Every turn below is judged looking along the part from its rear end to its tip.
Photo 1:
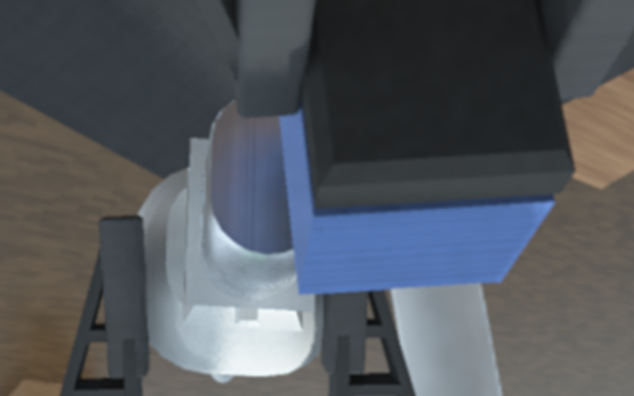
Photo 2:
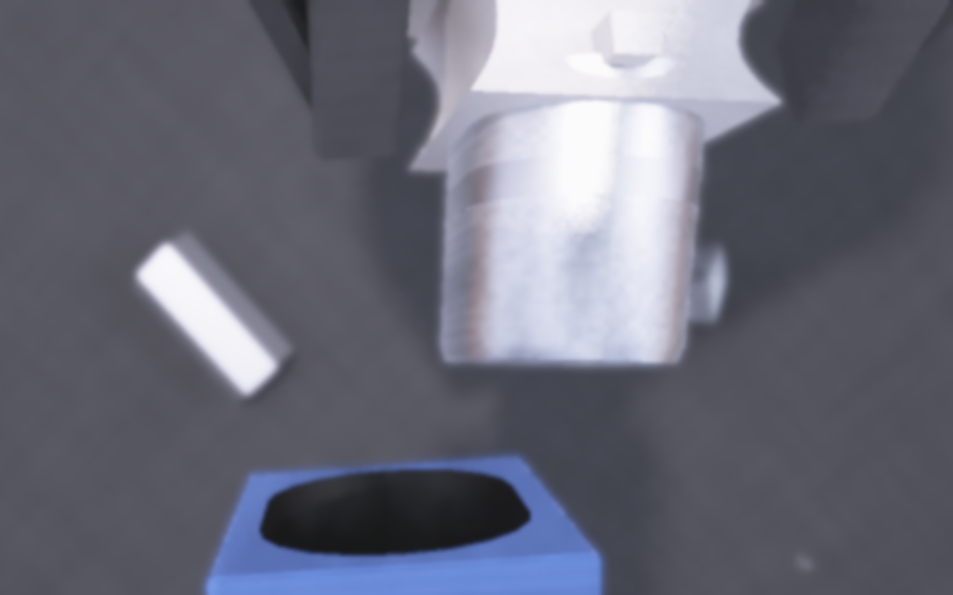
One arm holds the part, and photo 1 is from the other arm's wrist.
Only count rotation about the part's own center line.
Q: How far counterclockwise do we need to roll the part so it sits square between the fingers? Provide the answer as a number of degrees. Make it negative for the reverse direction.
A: -3
